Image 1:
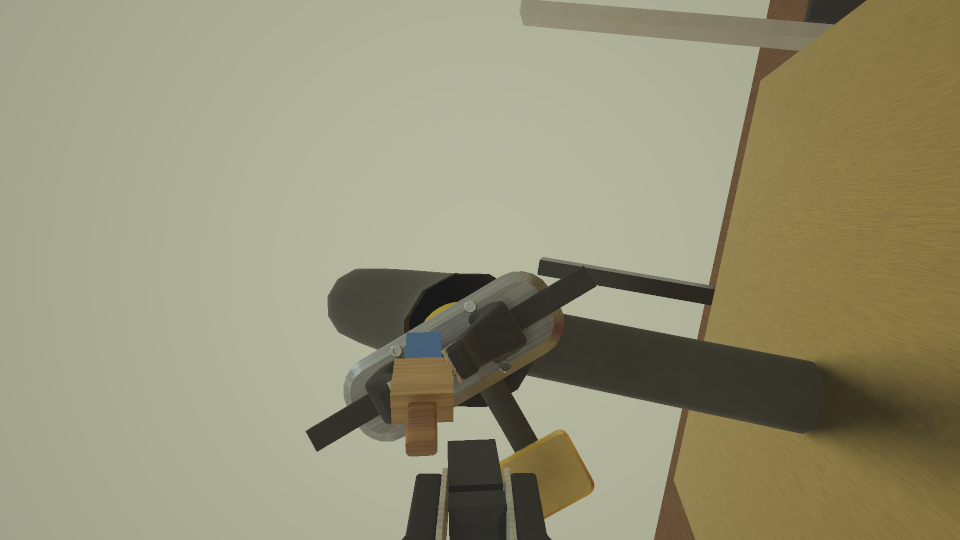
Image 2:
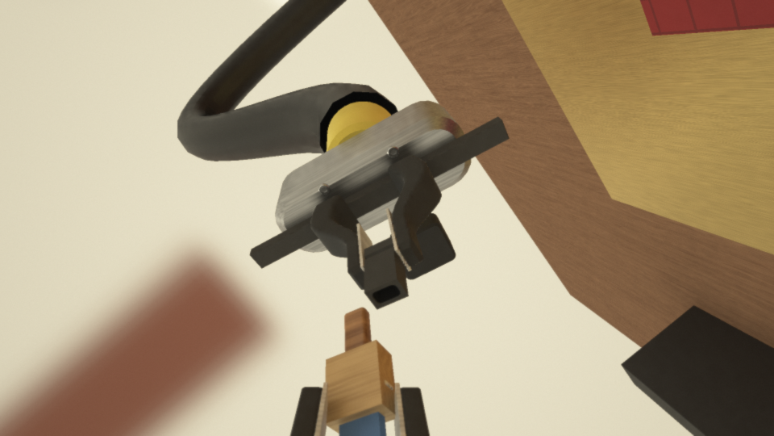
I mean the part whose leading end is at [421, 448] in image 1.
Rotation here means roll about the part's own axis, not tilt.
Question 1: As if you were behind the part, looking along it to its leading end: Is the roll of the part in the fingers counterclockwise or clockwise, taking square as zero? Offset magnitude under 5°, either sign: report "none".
Counterclockwise
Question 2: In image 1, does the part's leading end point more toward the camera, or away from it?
Toward
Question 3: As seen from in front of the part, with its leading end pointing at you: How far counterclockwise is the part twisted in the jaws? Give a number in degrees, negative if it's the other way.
-31
